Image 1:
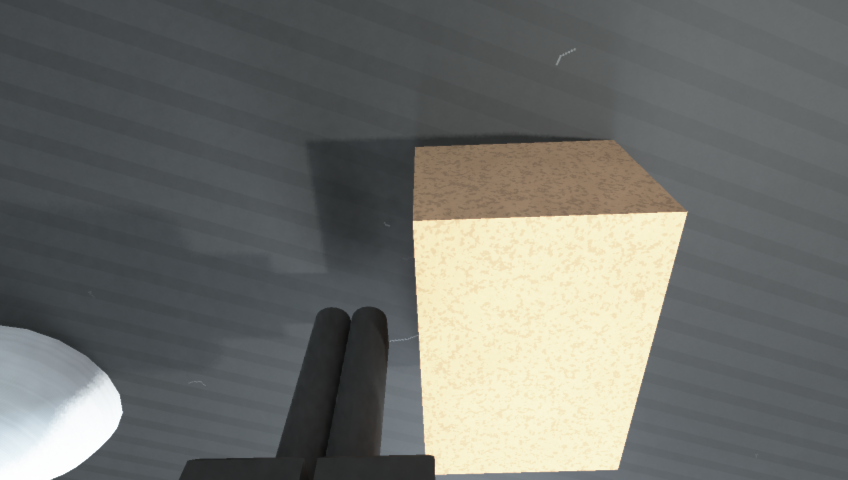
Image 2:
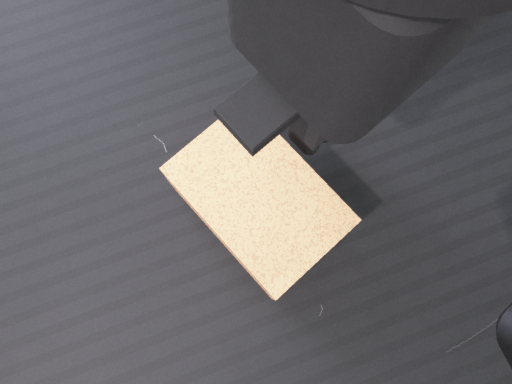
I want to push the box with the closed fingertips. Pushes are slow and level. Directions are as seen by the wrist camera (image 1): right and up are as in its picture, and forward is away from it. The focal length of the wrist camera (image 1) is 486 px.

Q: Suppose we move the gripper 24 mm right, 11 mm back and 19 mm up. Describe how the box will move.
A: It slides, and turns clockwise by about 20° (seen from above).

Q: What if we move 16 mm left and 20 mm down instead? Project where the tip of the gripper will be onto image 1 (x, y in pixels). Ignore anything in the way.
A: (289, 410)

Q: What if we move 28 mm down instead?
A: (353, 443)

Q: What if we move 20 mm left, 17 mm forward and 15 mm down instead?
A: (293, 372)
